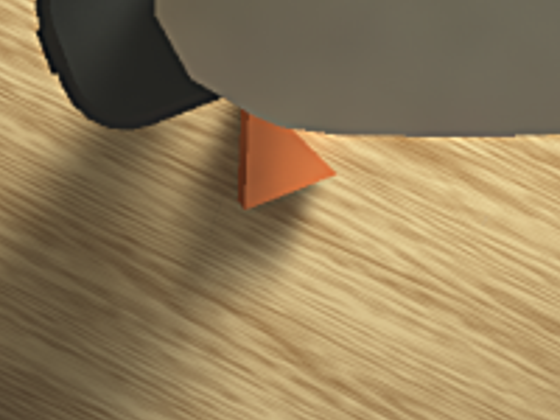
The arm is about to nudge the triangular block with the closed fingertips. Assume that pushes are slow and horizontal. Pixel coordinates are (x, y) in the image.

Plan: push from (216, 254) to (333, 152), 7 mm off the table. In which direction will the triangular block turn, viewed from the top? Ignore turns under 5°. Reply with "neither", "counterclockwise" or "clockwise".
counterclockwise
